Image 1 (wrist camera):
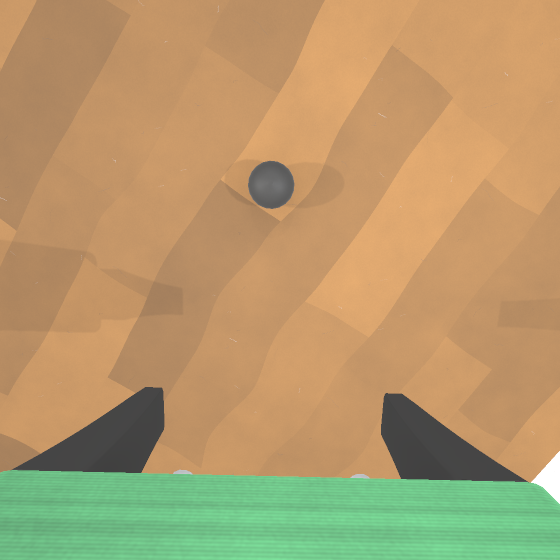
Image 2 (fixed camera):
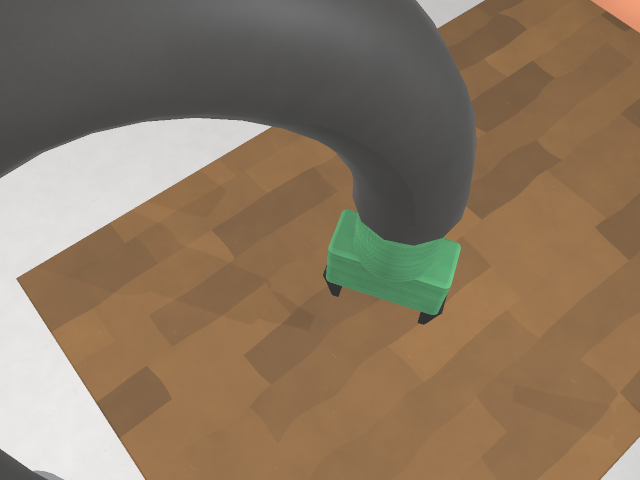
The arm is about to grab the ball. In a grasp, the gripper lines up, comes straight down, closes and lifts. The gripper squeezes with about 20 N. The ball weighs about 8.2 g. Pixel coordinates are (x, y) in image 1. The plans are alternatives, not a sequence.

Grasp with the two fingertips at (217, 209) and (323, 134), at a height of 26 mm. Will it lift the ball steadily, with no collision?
No

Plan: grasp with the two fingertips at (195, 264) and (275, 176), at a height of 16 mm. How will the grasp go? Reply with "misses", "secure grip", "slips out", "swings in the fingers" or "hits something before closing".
hits something before closing

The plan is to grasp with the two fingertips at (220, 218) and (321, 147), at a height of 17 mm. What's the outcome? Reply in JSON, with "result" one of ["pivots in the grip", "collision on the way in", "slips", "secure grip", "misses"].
{"result": "secure grip"}

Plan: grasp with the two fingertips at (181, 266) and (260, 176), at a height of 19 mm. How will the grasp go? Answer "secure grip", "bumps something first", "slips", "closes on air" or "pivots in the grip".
bumps something first

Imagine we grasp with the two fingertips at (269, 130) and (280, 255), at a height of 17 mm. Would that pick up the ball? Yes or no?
Yes

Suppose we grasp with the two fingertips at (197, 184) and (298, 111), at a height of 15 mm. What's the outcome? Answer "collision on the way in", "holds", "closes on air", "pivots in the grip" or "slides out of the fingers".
closes on air
